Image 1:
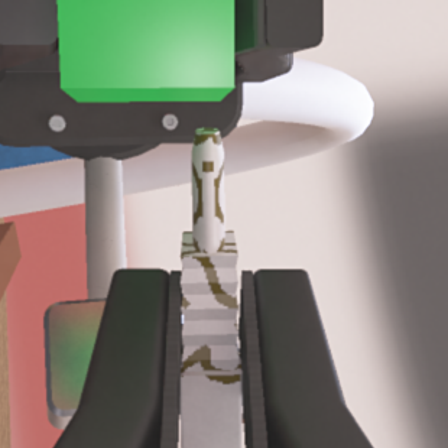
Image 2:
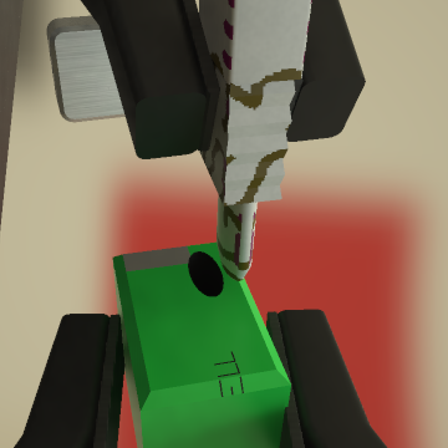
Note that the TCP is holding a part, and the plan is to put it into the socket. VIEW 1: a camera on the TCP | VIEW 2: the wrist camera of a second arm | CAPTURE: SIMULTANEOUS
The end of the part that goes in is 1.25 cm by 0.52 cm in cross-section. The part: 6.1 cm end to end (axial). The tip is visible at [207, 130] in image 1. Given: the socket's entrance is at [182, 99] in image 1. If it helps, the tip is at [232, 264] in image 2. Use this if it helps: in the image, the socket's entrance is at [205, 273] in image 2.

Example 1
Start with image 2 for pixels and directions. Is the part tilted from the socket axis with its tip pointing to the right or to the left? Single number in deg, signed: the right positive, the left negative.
-1
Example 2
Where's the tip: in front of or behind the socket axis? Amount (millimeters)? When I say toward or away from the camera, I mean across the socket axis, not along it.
In front, 3 mm
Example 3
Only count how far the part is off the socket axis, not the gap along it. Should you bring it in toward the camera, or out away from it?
Out away from it
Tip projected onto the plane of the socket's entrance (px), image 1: [206, 98]
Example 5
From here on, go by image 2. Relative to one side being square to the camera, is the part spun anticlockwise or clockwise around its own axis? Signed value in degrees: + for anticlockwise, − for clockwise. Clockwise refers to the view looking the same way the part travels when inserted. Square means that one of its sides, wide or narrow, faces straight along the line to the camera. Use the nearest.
18
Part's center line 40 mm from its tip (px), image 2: [248, 35]
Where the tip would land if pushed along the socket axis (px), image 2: [231, 286]
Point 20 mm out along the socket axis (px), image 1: [185, 229]
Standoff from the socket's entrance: 5 mm
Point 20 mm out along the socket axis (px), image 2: [207, 179]
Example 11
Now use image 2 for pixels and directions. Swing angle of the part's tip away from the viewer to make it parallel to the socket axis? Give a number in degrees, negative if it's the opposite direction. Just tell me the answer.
-2
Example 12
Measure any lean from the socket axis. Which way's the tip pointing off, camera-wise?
Away from the camera.
